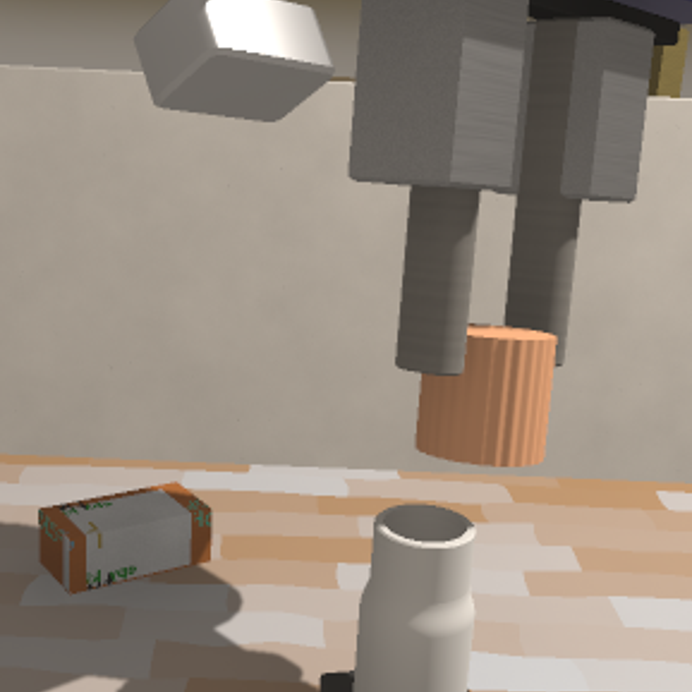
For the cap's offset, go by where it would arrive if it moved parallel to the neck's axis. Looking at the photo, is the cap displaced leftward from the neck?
No
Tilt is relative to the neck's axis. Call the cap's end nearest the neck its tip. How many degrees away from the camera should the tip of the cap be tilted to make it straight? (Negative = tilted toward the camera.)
9.7°
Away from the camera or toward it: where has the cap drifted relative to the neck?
Away from it
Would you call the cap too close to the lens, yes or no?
No
